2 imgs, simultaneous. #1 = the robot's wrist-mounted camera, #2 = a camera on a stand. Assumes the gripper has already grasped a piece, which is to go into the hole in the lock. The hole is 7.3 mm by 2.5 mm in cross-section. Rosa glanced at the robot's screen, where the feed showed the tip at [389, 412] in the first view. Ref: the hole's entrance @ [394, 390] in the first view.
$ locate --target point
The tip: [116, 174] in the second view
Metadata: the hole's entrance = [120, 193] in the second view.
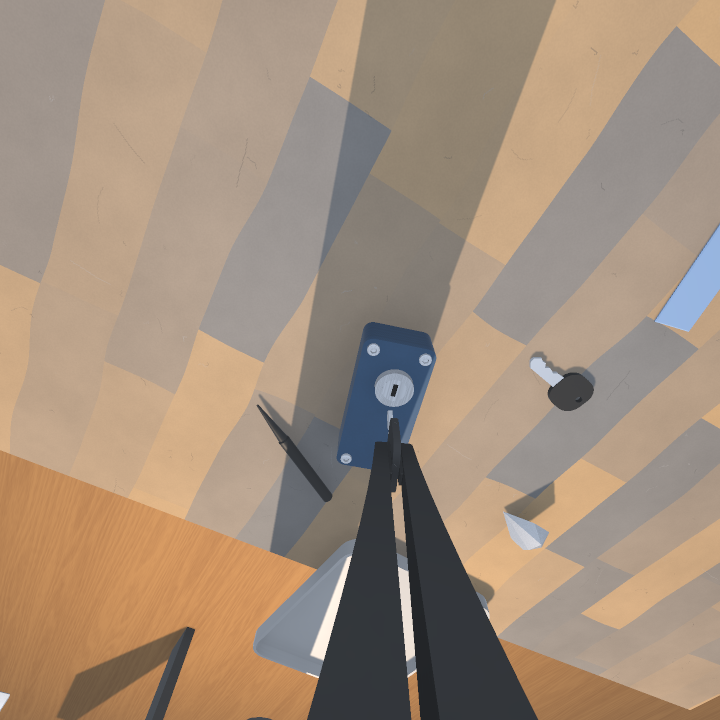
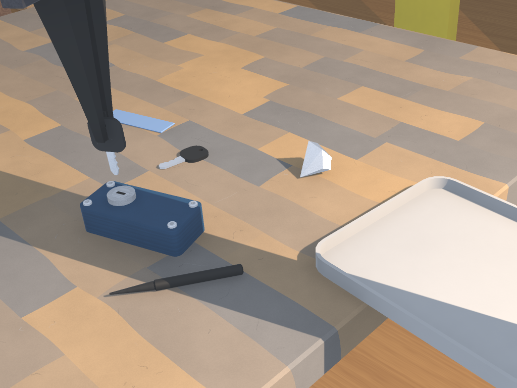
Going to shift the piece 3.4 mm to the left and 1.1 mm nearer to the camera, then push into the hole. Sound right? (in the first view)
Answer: Not yet. That move goes the wrong way. Swing the piece's tail end 2.2° further from the camera, pivoting on its tip. Roll it 8.0° clockwise, as seen from its tail end. Move the piece 3.4 mm to the right and 1.1 mm nearer to the camera. Then slide it straight in.
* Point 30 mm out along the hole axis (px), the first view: [398, 426]
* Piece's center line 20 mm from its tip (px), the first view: [391, 438]
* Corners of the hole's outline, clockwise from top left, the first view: [393, 384], [398, 385], [395, 396], [390, 395]
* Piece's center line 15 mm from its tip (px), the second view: [111, 155]
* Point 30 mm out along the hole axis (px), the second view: [113, 156]
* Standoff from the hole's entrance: 17.5 mm
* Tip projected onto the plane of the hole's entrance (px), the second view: [120, 195]
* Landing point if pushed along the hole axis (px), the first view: [387, 392]
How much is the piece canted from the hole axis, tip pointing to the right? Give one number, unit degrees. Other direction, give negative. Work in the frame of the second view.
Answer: 1.9
